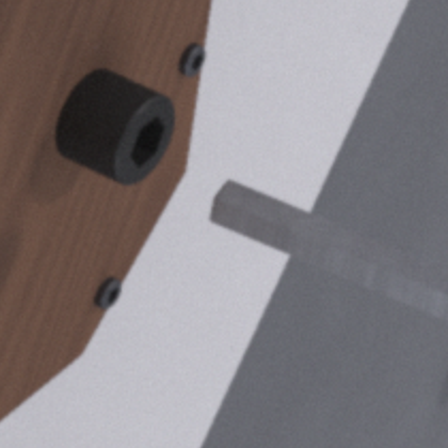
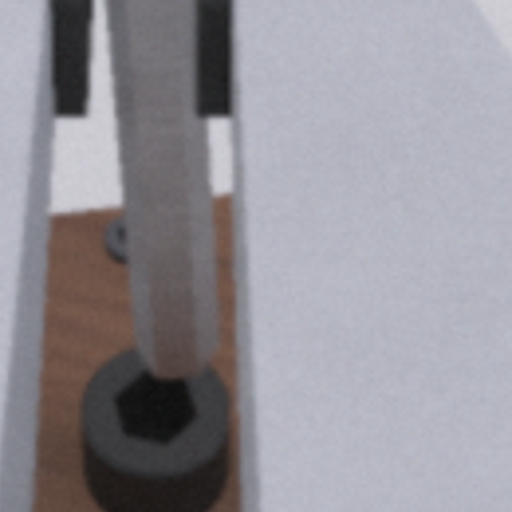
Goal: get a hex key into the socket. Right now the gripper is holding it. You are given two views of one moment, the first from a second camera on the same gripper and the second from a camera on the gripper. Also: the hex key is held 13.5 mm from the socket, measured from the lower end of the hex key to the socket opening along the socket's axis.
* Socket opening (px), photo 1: (148, 141)
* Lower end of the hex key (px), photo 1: (221, 201)
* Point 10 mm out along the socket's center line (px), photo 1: (213, 172)
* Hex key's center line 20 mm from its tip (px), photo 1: (358, 258)
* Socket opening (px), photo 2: (155, 407)
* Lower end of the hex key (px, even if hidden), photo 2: (177, 348)
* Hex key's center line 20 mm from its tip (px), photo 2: (167, 202)
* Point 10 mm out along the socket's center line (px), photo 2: (155, 343)
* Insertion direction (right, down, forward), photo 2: [0.00, 0.74, 0.67]
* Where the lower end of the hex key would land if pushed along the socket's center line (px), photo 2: (177, 435)
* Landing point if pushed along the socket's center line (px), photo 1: (133, 160)
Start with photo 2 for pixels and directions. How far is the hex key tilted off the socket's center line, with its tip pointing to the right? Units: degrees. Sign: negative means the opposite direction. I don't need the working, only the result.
2.4
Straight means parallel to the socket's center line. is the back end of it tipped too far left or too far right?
left
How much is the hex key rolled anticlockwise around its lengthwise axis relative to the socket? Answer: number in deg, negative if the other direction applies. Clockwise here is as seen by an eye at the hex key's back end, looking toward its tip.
14.4
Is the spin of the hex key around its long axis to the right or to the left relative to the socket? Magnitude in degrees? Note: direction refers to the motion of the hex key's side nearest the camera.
14.4 degrees right
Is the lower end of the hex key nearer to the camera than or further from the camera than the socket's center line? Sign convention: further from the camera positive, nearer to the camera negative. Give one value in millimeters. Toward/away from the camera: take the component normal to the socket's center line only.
-2.8
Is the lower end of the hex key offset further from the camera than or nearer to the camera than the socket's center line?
Nearer
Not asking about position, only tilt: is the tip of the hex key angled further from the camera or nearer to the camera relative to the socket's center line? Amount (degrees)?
0.4 degrees nearer
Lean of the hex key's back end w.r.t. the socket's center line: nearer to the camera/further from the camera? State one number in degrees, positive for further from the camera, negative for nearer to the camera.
0.4
